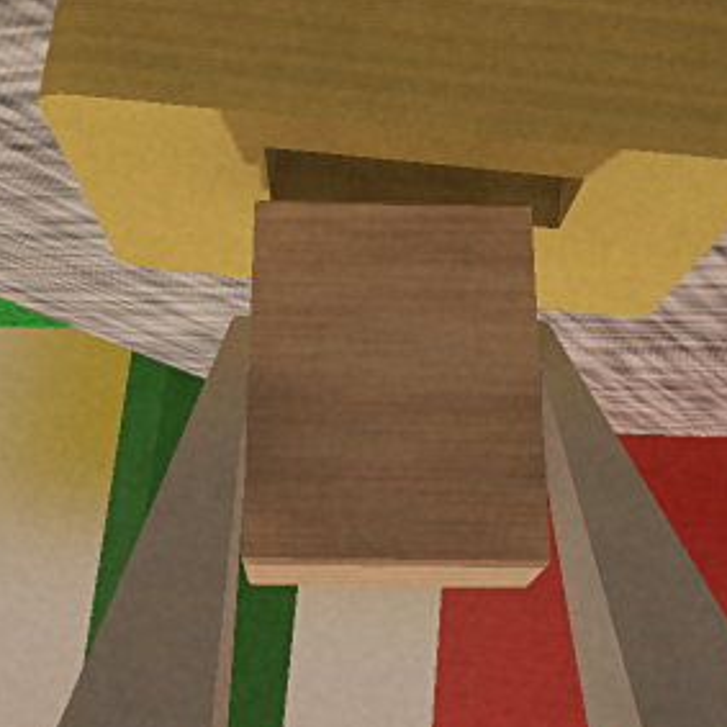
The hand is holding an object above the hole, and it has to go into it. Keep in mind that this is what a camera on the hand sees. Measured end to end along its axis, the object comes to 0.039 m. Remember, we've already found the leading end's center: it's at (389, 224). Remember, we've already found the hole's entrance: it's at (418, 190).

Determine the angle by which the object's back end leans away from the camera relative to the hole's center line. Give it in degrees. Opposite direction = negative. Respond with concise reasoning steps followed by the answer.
If it were straight, the object would be seen about 75° from end-on
It's seen about 71° from end-on
Its back end leans 75 - 71 = 4° towards the camera, so its leading end points away from the camera
Answer: -4

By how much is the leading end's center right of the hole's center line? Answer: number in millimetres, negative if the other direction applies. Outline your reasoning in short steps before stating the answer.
Leading end at (389, 224), hole at (418, 190)
Gap along the axis ≈ 4.3 mm
Pushed straight in, it lands at (392, 189)
Its miss has a component of 26.0 px left
Scale that way ≈ 8.46 px/mm
Offset = 26.0 / 8.46 = 3.1 mm
Answer: -3.1

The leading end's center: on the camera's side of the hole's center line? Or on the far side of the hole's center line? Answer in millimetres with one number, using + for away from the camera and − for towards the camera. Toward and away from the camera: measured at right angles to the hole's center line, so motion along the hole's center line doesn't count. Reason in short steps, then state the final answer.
Leading end at (389, 224), hole at (418, 190)
Gap along the axis ≈ 4.3 mm
Pushed straight in, it lands at (392, 189)
Its miss has a component of 1.9 px away from the camera
Scale that way ≈ 2.39 px/mm
Offset = 1.9 / 2.39 = 0.8 mm
Answer: 0.8

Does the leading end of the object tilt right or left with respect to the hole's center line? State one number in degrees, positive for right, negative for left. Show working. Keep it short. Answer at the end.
Leading end at (389, 224)
30 mm back along its center line: (391, 491)
If it were straight, that would be at (365, 492)
The difference has a component of 25.8 px right
At about 9.2 px/mm, that's 25.8 / 9.2 = 2.8 mm
Its back end leans asin(2.8 / 30) = 5° that way, so its leading end points left
Answer: -5

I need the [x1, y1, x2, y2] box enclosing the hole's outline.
[263, 146, 585, 229]
